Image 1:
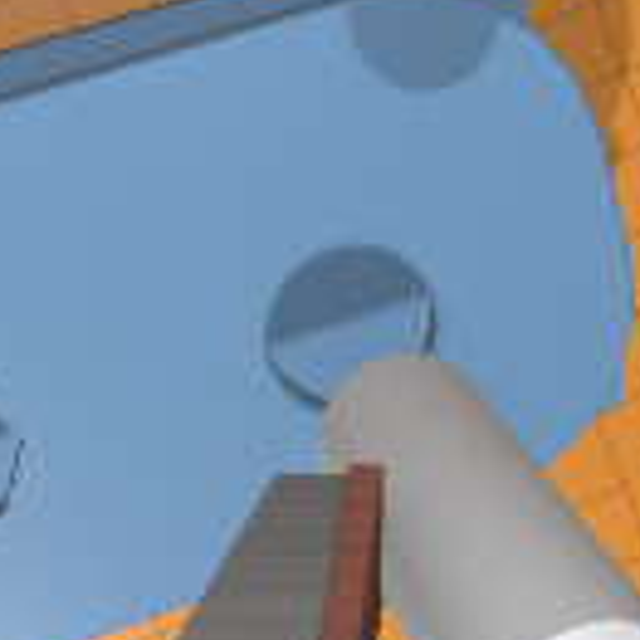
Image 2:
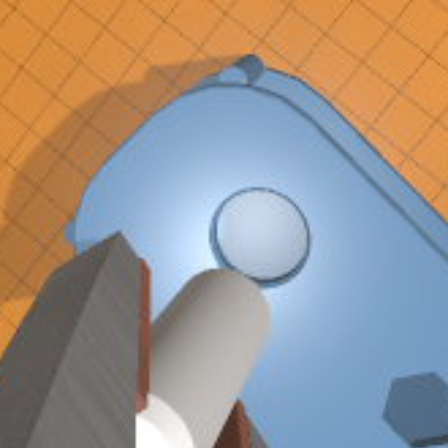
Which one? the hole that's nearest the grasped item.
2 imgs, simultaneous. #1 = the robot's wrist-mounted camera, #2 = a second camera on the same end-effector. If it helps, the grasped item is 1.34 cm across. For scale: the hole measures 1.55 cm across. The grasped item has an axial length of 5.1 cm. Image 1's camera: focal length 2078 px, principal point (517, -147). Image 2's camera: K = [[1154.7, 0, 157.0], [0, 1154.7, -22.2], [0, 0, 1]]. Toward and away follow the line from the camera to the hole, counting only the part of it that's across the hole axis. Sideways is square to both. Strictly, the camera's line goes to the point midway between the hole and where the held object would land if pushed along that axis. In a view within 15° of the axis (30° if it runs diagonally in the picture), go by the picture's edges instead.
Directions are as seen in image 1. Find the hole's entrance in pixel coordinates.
(355, 330)
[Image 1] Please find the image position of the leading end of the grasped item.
(397, 431)
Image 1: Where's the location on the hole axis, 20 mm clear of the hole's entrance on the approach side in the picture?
(395, 402)
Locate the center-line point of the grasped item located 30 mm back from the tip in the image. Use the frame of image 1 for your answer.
(503, 594)
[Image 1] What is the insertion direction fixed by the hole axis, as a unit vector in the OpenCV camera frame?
[-0.24, -0.08, 0.97]
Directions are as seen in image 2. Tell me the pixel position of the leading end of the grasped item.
(224, 312)
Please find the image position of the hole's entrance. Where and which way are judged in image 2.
(259, 238)
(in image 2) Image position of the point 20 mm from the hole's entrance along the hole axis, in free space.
(240, 273)
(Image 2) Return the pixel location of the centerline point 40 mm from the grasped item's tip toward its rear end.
(152, 421)
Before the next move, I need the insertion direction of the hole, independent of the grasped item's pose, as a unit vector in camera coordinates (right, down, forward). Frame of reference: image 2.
[0.23, -0.04, 0.97]
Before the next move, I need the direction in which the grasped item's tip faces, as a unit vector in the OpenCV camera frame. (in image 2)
[0.25, -0.01, 0.97]
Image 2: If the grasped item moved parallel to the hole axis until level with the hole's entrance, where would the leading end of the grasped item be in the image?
(256, 252)
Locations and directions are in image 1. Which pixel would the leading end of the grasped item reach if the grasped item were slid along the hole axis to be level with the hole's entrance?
(335, 315)
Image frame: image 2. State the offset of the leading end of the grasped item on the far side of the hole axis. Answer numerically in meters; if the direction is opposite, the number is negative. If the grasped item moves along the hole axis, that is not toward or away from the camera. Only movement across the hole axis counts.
0.0023
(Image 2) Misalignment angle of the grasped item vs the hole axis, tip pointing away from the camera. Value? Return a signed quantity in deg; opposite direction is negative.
1.4
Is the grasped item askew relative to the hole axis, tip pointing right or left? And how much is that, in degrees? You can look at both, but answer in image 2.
Right, 1.9°
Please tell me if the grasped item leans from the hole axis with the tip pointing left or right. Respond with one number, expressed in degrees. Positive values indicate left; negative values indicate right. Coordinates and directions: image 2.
-1.9
